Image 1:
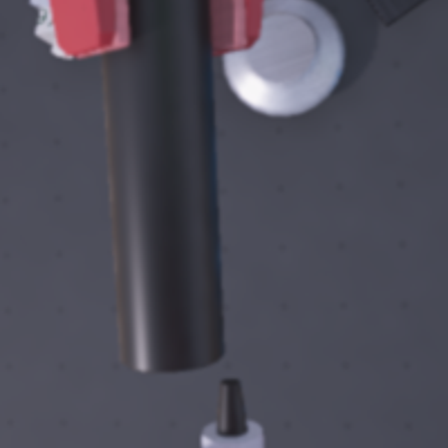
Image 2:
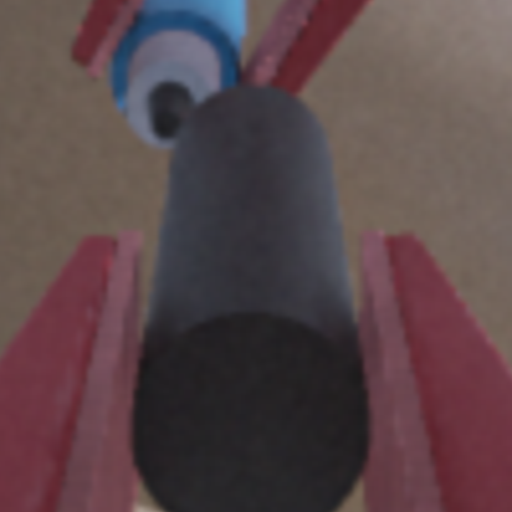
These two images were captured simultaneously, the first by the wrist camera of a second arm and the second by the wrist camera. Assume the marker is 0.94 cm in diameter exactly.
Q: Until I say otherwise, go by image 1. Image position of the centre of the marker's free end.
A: (230, 381)
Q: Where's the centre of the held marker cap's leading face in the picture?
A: (172, 356)
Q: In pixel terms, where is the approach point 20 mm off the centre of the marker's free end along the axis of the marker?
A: (224, 240)
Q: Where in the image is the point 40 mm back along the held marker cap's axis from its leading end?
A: (157, 54)
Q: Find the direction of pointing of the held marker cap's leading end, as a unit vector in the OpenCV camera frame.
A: [0.04, 0.99, 0.15]
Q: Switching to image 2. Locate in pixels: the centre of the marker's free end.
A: (166, 126)
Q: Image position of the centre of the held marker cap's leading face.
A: (251, 161)
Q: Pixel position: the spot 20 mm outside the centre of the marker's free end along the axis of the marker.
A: (153, 198)
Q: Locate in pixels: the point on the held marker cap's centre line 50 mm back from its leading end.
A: (250, 418)
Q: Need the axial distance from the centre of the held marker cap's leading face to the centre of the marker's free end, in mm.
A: 5 mm
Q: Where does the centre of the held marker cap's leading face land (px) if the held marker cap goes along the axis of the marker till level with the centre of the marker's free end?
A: (251, 145)
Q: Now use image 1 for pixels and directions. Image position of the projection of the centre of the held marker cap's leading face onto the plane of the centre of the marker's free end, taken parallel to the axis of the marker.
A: (174, 389)
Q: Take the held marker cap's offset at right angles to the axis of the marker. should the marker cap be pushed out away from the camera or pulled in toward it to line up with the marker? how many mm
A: pushed out away from the camera, 2 mm
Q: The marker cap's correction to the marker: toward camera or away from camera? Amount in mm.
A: Away from camera, 2 mm.
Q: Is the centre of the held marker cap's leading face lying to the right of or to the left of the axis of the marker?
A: Left
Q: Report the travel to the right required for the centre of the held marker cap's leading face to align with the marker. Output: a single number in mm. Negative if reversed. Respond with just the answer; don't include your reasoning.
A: 8
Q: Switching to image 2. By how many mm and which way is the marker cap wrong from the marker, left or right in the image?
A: 8 mm right
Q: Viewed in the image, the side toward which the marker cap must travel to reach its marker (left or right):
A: Left
